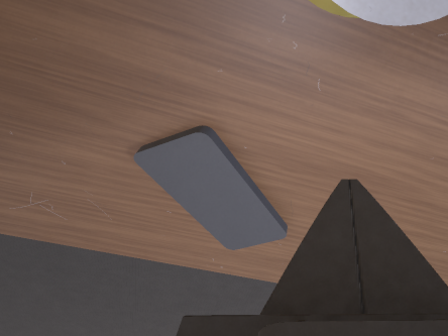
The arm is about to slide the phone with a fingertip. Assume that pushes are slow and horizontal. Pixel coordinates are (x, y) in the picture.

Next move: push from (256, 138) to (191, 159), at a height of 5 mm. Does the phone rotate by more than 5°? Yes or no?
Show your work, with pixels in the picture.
In the picture, it goes mostly left.
The center of mass is at (220, 197).
The push's line passes above the center of mass.
Pushing left, above the center of mass, turns it counterclockwise.
Answer: Yes
